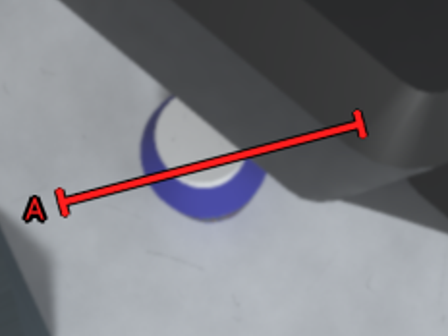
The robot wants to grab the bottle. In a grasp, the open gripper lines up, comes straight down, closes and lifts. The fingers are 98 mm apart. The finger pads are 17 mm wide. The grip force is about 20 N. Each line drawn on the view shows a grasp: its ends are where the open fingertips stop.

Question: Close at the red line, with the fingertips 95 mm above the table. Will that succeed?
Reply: Yes
